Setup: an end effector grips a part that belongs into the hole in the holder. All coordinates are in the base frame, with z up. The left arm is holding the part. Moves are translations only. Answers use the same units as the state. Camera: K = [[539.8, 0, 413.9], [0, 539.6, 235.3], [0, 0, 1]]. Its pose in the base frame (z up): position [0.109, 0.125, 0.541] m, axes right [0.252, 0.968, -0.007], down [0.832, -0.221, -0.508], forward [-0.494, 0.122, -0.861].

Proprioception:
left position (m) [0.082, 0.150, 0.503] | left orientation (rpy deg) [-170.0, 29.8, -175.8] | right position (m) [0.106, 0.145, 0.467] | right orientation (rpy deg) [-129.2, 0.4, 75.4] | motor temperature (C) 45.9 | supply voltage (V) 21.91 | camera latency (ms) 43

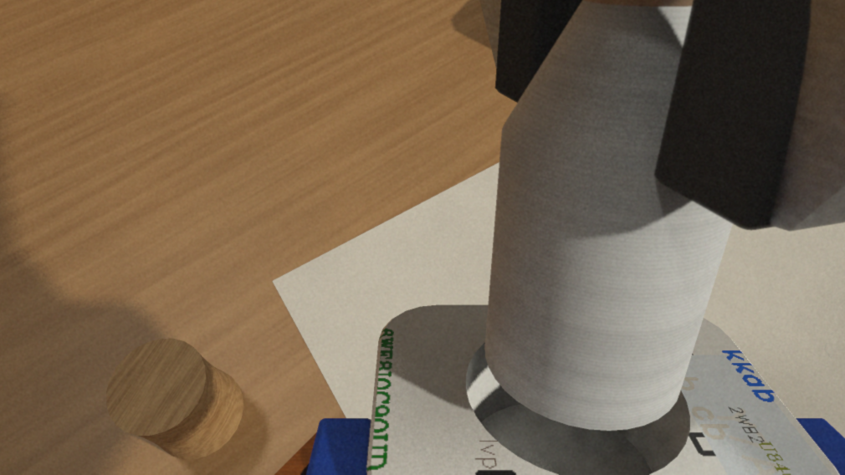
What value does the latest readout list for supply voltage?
21.91 V
